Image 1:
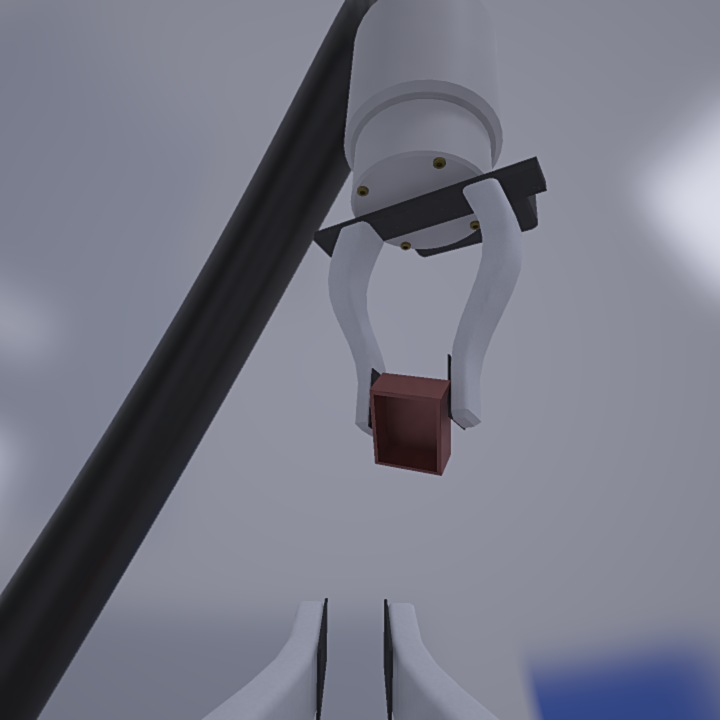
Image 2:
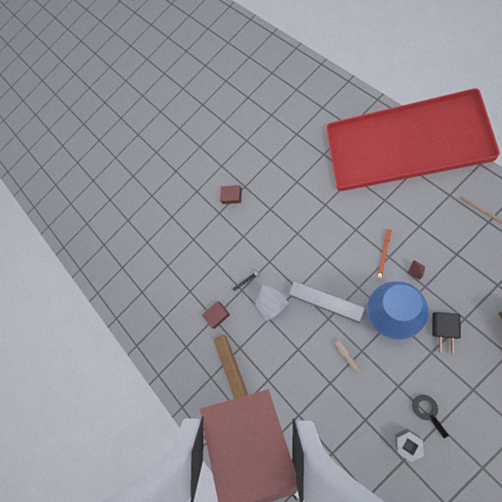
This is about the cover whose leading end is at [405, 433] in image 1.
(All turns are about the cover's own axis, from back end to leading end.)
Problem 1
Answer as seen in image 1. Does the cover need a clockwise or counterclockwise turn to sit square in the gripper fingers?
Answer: Counterclockwise
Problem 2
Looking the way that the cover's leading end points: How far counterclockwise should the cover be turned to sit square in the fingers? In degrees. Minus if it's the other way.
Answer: -17
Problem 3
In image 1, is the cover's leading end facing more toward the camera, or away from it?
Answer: Toward
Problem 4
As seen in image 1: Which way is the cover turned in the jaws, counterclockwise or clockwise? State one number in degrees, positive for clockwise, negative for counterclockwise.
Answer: +17
